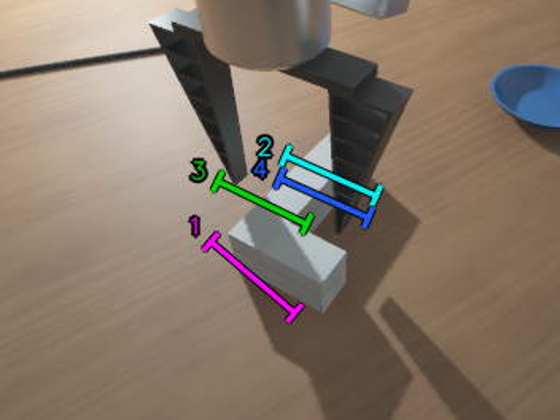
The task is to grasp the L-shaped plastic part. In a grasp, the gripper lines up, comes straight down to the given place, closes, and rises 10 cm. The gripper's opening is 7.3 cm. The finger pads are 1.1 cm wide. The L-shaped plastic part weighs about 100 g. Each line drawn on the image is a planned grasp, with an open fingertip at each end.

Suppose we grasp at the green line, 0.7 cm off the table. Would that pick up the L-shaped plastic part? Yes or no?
No
